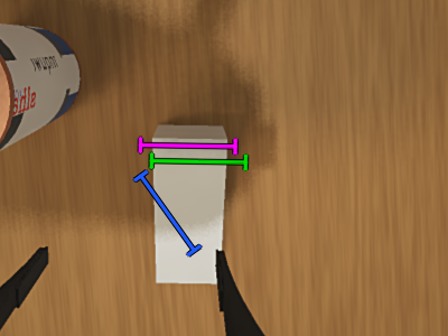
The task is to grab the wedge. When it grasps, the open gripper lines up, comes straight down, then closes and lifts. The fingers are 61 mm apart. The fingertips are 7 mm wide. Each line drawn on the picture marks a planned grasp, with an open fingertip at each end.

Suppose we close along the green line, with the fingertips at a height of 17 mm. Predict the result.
It's held firmly, and lifts cleanly.
